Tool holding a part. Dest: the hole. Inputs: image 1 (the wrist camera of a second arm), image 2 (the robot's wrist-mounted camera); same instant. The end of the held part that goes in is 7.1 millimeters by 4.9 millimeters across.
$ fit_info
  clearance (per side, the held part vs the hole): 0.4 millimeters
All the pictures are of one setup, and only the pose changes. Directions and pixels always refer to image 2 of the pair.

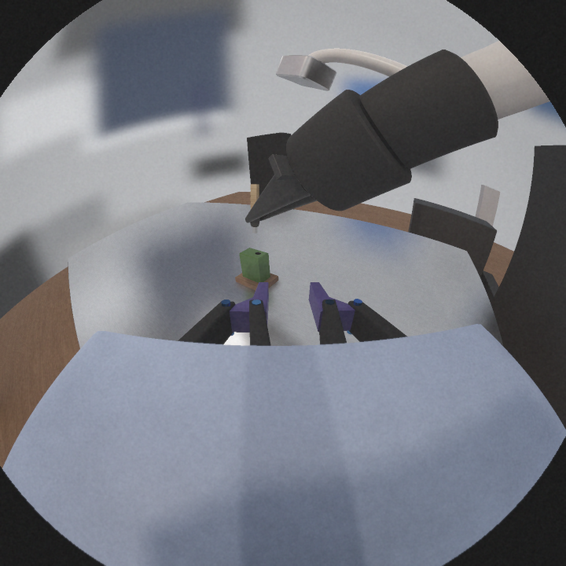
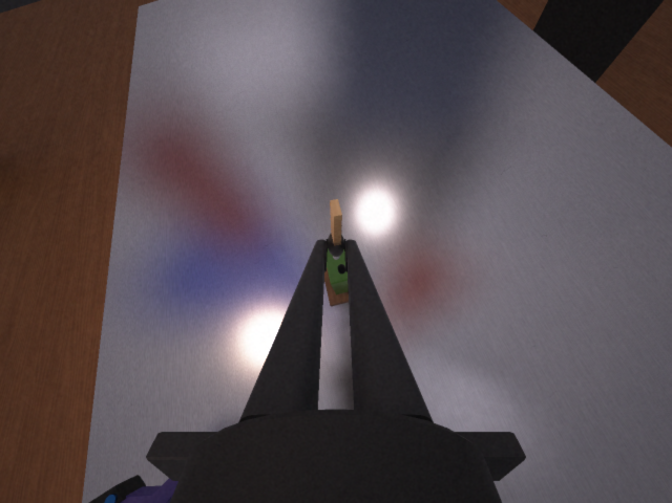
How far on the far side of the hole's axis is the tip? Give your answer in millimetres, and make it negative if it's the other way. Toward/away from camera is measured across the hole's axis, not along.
0.9

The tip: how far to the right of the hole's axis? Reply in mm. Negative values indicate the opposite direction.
-0.9

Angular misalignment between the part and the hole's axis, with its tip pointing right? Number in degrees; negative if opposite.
-7

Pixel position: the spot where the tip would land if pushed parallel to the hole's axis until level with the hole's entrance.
(340, 268)

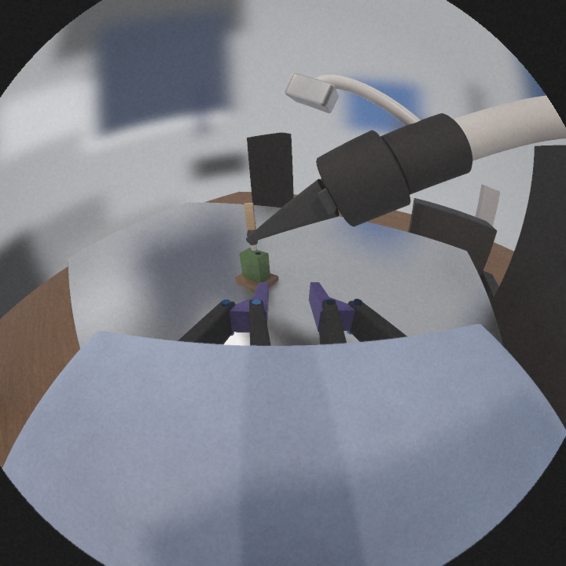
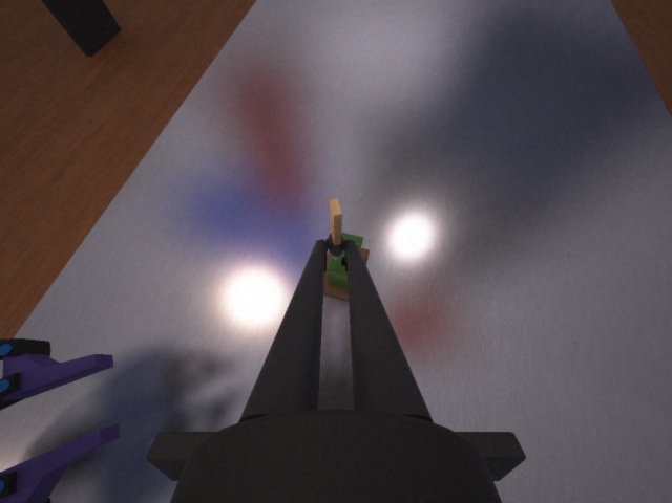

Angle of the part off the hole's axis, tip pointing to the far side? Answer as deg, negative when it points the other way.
-1

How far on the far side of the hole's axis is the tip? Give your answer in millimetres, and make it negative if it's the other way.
0.6

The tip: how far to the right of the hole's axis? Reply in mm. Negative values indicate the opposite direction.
-7.2

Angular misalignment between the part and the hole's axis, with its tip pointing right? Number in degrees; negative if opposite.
0

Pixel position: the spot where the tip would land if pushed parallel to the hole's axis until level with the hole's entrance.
(336, 259)

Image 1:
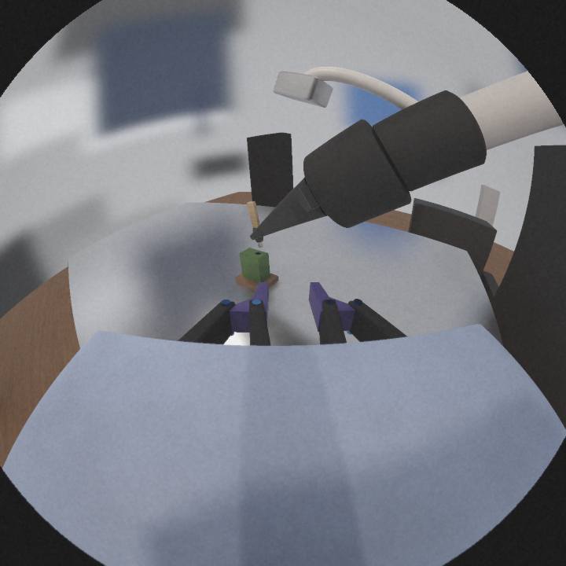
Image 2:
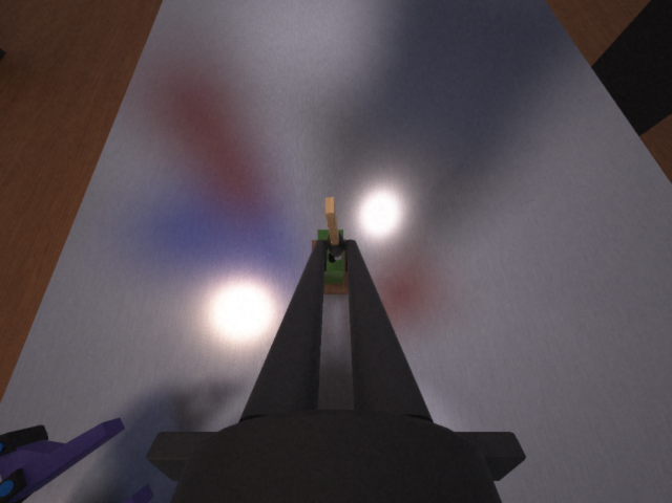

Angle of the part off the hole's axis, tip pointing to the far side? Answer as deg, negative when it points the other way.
-5

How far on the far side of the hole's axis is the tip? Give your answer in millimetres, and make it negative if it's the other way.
-2.2

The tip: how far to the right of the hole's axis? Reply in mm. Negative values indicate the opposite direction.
4.1

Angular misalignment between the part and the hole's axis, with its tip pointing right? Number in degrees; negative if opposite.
4

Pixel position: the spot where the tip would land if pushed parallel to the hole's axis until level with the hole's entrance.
(337, 260)

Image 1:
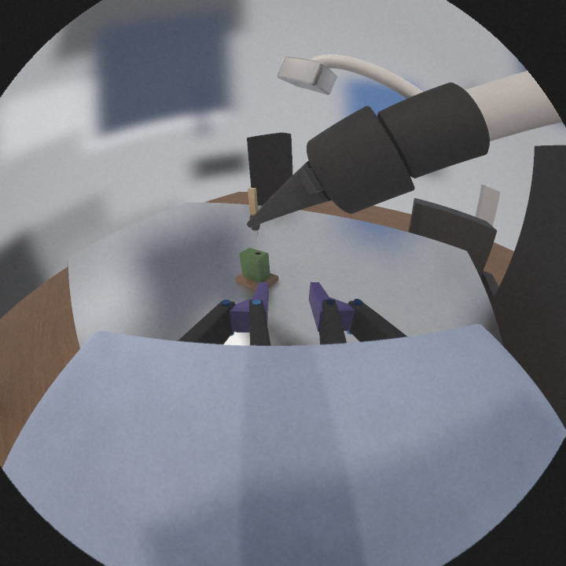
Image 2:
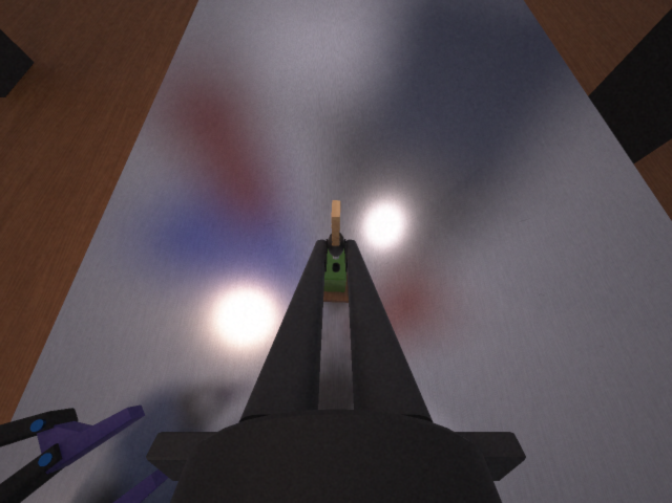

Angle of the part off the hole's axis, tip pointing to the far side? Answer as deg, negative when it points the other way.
0

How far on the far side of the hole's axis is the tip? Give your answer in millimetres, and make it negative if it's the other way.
0.1

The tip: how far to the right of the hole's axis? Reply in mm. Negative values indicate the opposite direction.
-0.1

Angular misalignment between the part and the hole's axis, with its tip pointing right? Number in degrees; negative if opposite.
0

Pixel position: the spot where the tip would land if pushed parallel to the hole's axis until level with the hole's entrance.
(336, 267)

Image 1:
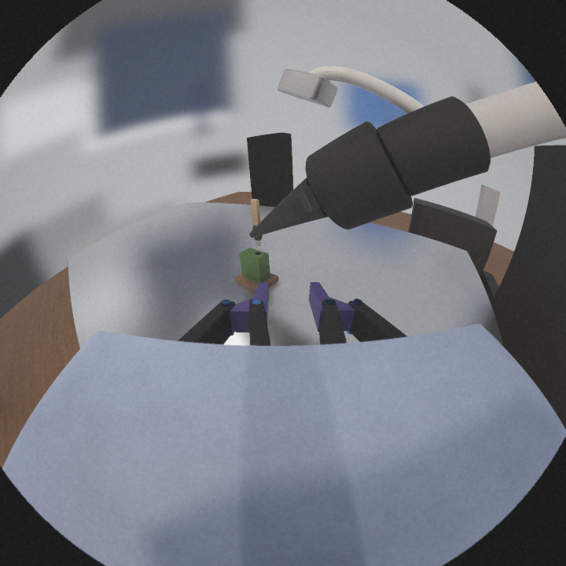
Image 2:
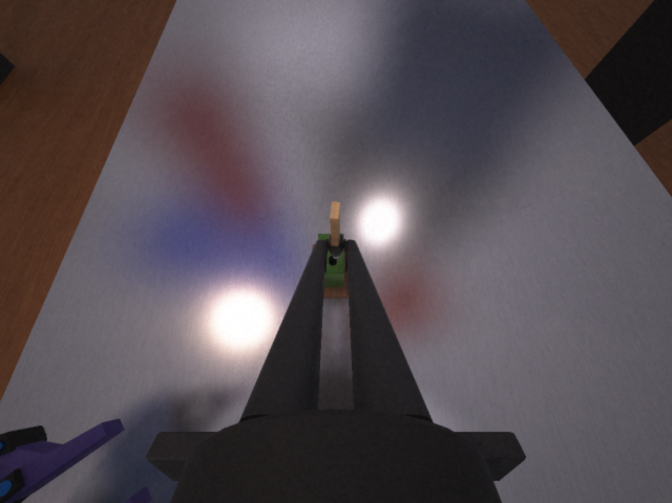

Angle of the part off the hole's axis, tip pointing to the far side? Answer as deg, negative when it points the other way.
2

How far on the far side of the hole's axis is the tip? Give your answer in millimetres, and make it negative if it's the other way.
0.2

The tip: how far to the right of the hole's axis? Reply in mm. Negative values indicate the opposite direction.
2.6

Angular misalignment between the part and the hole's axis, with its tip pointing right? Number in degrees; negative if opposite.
1

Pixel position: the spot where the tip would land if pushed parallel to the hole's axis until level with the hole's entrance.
(336, 260)
